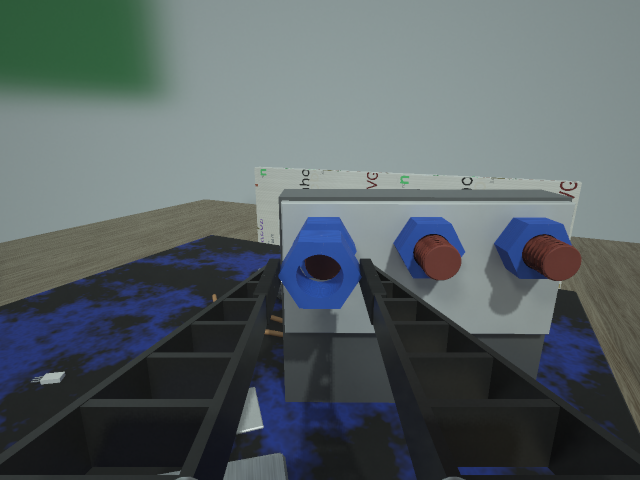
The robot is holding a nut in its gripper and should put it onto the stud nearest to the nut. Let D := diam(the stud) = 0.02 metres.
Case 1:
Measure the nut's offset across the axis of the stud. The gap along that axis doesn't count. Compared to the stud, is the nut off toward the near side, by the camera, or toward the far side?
Toward the near side, 3.2 mm.

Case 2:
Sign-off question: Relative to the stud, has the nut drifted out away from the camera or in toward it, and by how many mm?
In toward the camera, 3.2 mm

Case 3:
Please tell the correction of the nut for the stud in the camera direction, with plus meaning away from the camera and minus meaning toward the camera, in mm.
+3.2 mm

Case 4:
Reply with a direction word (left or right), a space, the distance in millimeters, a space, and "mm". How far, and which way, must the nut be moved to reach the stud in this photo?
right 1.5 mm

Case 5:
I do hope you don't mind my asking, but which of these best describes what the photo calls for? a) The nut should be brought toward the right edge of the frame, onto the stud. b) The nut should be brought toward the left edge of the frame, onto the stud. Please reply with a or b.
a
